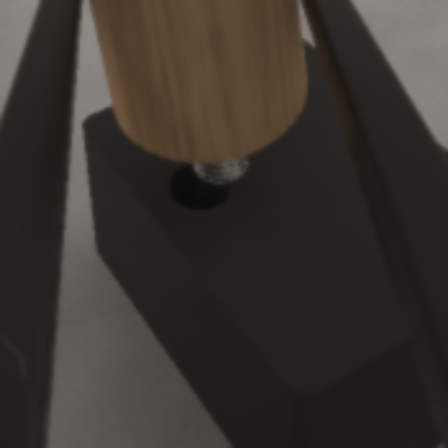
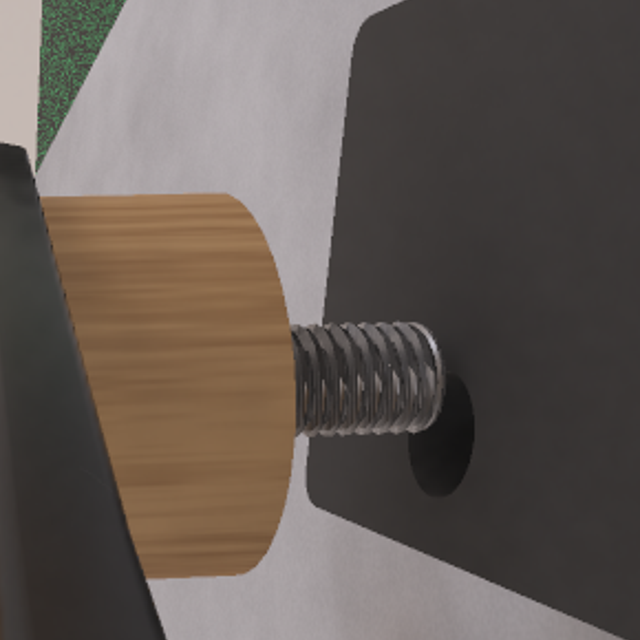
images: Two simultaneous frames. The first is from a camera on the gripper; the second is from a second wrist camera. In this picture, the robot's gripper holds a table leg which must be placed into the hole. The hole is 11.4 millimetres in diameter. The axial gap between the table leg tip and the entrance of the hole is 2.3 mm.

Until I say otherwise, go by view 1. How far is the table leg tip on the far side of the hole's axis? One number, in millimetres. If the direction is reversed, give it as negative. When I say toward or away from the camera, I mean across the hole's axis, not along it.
3.0

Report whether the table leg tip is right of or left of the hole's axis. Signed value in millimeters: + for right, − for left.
3.9

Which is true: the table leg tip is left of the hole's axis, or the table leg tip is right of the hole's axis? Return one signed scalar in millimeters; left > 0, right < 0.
-3.9

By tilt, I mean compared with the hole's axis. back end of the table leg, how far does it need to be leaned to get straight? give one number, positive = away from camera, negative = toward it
+5°

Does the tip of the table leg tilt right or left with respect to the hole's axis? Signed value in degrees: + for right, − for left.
5

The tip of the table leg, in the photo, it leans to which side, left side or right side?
right
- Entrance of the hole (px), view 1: (200, 185)
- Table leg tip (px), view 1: (221, 163)
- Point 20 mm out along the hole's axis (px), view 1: (196, 95)
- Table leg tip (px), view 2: (419, 376)
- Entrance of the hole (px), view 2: (439, 434)
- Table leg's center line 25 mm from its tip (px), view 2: (145, 385)
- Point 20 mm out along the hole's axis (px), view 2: (222, 413)
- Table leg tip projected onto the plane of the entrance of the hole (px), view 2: (443, 378)
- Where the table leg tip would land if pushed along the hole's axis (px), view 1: (221, 173)
